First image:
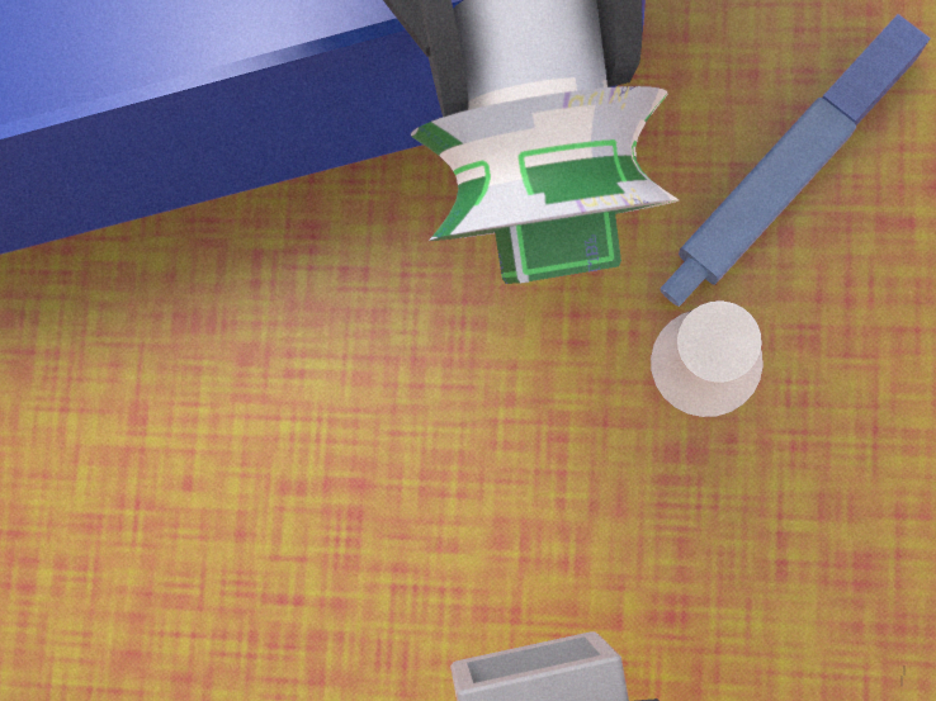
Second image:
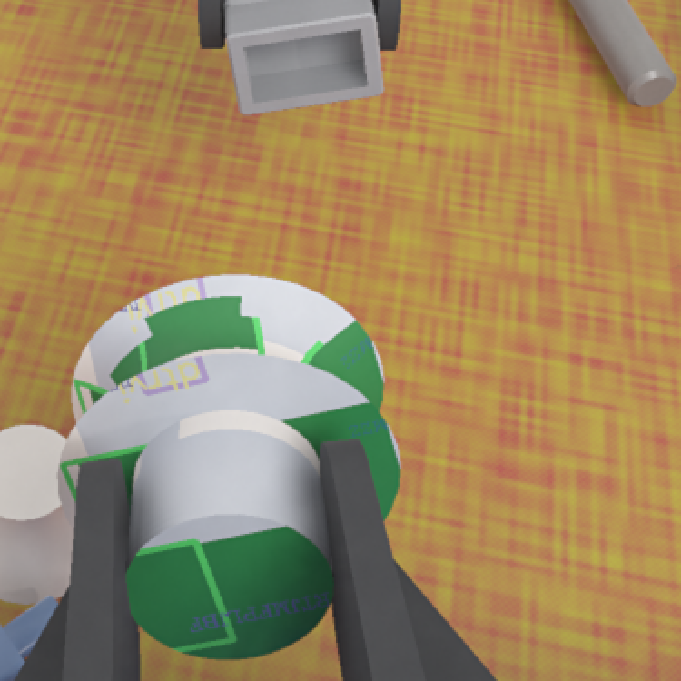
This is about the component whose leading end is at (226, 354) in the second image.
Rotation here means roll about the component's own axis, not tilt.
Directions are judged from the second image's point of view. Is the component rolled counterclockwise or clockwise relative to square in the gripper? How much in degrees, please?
12° counterclockwise
